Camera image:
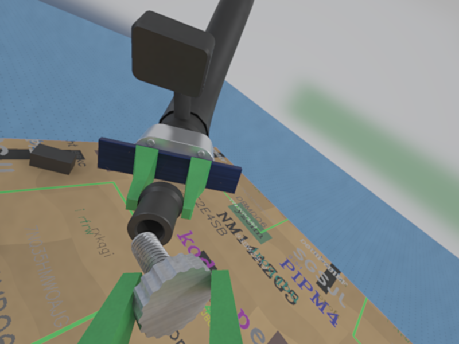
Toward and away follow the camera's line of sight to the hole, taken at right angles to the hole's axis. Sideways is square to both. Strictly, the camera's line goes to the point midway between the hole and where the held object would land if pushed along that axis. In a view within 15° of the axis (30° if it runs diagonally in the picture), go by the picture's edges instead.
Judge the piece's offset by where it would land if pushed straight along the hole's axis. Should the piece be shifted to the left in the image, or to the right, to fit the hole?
It should be shifted to the right.

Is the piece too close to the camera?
Yes.

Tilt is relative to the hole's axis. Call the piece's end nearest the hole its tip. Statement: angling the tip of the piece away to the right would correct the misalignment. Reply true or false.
true

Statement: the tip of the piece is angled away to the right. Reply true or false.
false

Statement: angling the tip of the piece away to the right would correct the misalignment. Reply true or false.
true
